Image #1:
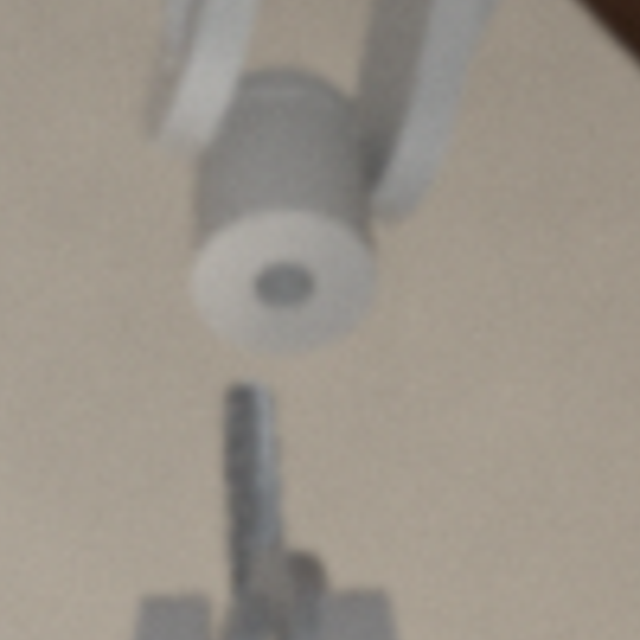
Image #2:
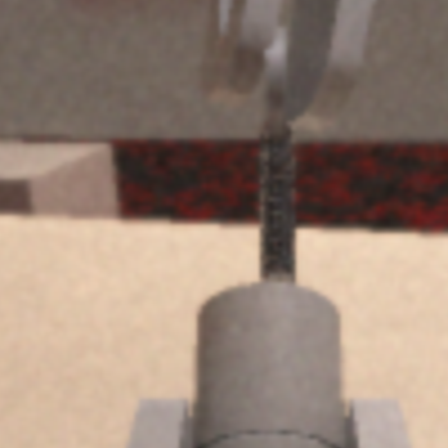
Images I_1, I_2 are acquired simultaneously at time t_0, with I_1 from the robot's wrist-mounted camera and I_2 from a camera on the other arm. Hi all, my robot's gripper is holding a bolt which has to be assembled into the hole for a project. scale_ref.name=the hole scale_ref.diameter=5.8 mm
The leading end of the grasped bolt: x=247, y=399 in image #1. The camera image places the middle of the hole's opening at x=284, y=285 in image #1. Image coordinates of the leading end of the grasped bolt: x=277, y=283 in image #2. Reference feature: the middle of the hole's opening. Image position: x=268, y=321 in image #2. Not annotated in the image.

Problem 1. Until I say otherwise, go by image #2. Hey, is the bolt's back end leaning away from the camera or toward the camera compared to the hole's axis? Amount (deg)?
4° toward
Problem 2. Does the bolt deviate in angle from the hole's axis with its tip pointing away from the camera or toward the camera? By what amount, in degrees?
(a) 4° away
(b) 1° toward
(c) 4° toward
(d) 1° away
a
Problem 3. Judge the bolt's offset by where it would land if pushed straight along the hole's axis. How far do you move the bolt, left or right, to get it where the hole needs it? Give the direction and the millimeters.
1.2 mm left
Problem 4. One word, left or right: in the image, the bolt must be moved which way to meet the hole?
left
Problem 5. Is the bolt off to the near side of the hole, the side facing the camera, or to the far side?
far
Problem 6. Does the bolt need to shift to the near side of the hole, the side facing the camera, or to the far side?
near
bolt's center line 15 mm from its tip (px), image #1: x=254, y=512
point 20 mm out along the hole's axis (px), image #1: x=289, y=435
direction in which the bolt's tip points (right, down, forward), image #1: [-0.04, -0.71, 0.71]
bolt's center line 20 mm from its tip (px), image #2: x=276, y=160
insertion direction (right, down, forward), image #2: [0.00, 0.85, -0.53]
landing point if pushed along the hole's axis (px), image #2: x=278, y=347
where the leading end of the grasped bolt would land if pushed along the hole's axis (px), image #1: x=246, y=329
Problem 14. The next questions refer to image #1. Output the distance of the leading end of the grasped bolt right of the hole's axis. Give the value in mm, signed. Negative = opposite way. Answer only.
-3.7
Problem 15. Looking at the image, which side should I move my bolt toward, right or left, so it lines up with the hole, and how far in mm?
Right, 3.7 mm
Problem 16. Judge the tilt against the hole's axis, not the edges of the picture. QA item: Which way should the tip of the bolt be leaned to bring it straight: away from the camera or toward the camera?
The tip should be leaned 3° toward the camera.
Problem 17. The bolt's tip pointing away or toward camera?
away
